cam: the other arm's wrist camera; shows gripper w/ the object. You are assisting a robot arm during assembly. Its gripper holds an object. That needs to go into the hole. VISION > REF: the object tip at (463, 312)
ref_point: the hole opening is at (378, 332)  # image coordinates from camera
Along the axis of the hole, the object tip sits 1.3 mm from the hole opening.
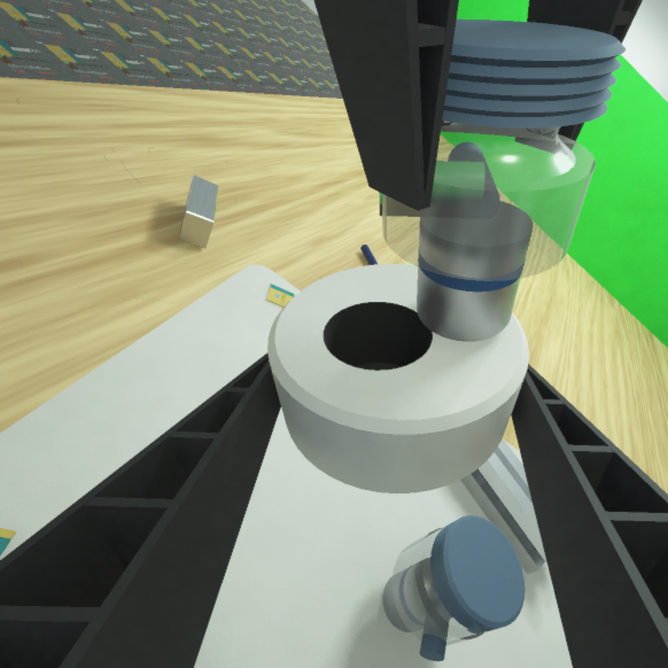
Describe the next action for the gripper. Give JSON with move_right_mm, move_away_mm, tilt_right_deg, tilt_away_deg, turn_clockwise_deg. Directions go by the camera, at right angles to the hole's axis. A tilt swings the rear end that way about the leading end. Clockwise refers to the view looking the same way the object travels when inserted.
{"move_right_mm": -24.3, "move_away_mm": -11.7, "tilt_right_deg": 2, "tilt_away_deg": 1, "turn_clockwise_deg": 0}
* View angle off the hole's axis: 51°
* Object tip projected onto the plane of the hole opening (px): (462, 316)
